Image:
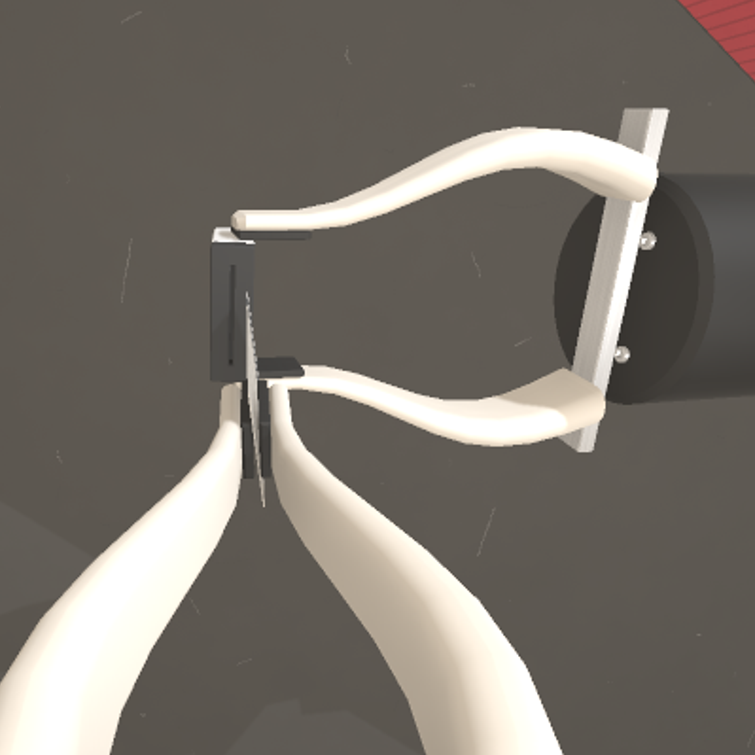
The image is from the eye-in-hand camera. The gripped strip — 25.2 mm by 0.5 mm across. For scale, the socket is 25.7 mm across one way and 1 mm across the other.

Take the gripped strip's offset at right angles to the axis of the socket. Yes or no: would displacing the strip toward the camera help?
Yes

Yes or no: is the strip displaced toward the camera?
No

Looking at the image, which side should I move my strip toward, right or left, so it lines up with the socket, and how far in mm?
Left, 5 mm

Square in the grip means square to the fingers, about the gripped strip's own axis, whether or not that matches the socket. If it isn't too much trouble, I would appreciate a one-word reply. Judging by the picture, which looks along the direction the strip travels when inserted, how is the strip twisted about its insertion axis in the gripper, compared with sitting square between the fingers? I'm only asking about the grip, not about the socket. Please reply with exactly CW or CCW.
CCW

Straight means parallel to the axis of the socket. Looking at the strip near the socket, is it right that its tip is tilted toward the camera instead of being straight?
Yes

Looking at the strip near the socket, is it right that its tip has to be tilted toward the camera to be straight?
No

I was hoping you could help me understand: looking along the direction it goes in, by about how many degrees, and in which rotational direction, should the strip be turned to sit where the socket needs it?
8° clockwise
